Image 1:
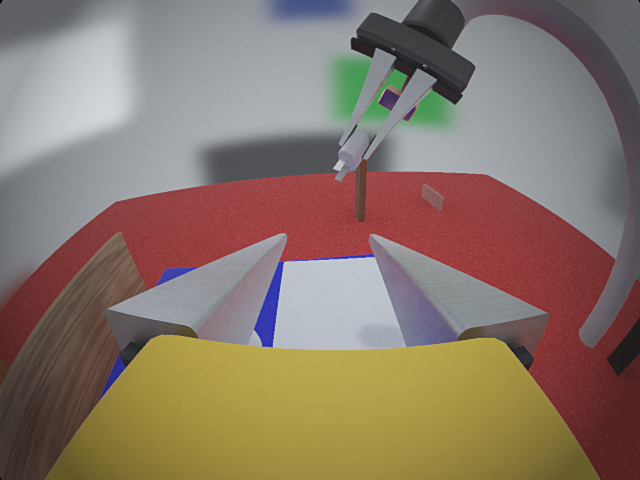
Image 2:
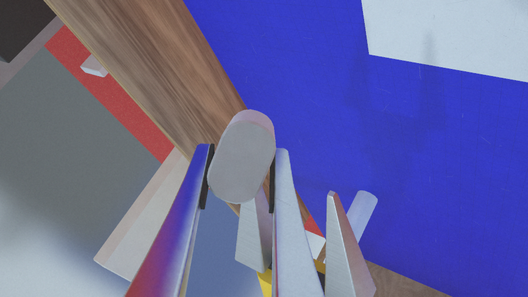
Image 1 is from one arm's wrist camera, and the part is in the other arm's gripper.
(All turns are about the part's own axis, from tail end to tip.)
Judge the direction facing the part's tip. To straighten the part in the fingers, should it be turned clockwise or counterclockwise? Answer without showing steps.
clockwise
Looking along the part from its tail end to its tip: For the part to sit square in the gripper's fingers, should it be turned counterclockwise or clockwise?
counterclockwise
